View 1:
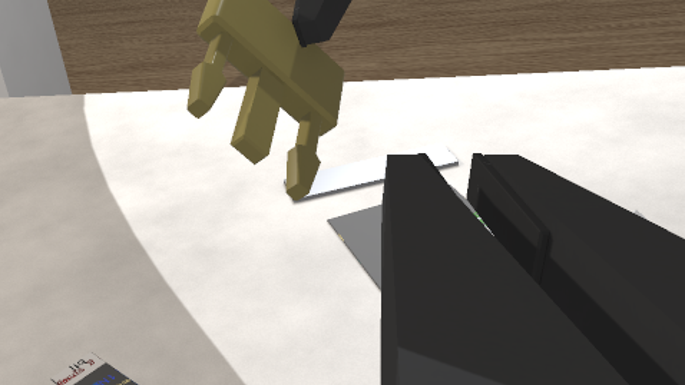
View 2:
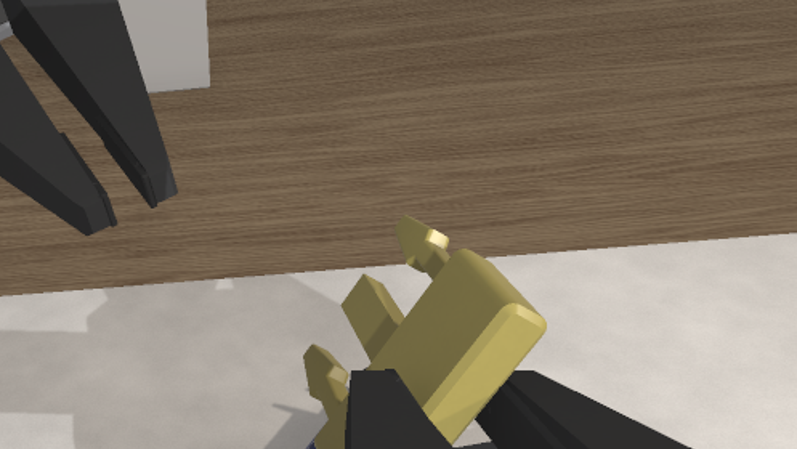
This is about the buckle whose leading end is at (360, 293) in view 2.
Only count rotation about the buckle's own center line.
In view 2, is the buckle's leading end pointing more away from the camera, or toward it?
Away
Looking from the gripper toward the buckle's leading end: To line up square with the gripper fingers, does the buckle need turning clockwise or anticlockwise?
Anticlockwise
